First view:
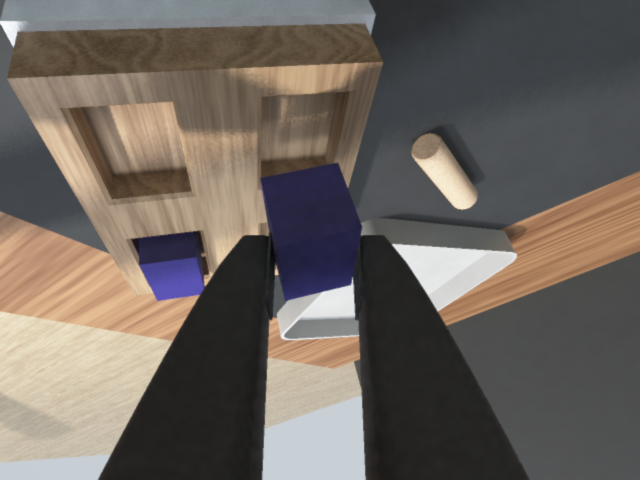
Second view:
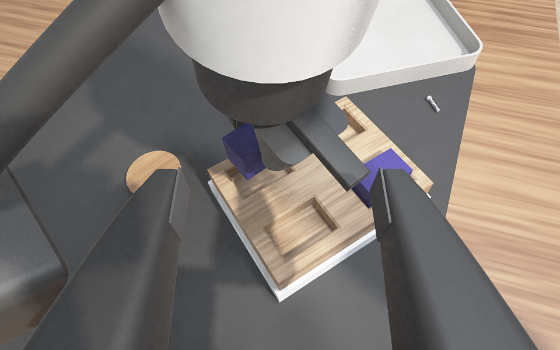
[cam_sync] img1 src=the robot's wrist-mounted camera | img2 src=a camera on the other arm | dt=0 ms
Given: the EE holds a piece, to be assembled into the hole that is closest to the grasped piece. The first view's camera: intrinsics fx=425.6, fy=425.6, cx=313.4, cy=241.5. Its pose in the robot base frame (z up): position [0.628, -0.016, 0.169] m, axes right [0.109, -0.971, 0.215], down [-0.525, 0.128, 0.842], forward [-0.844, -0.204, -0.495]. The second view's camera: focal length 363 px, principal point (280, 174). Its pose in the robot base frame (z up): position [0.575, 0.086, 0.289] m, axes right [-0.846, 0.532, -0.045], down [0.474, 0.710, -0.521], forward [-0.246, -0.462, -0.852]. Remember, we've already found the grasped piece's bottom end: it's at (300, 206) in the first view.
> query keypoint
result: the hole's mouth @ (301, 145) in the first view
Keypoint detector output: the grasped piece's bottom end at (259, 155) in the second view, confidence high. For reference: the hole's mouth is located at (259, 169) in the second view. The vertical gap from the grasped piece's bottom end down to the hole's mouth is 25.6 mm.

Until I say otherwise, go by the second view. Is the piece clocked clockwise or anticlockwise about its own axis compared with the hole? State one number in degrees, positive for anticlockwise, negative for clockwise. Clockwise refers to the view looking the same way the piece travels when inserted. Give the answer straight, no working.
6.3

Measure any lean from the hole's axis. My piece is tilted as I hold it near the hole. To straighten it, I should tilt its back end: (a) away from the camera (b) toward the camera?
b

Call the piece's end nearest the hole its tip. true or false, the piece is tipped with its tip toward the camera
true

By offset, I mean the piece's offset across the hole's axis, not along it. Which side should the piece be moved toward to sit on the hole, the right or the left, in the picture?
left

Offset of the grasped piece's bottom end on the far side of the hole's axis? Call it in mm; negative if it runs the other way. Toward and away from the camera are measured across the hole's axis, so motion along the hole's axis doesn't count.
-5.1

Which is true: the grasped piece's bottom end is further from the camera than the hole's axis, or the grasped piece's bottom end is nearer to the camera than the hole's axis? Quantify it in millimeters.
Nearer, 5.1 mm

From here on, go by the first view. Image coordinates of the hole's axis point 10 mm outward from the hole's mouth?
(307, 167)

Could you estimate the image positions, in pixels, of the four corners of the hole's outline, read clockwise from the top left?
(262, 99), (350, 94), (331, 180), (261, 187)

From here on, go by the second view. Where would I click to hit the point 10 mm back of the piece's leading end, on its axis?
(258, 145)

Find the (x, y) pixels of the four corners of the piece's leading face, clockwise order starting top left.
(228, 159), (270, 131), (291, 150), (247, 180)

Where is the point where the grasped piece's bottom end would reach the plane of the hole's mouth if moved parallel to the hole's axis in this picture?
(263, 175)

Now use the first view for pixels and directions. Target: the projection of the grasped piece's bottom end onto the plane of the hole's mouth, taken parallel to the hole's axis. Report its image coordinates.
(285, 146)

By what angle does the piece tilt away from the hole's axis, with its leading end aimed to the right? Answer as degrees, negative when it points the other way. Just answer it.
-2.1
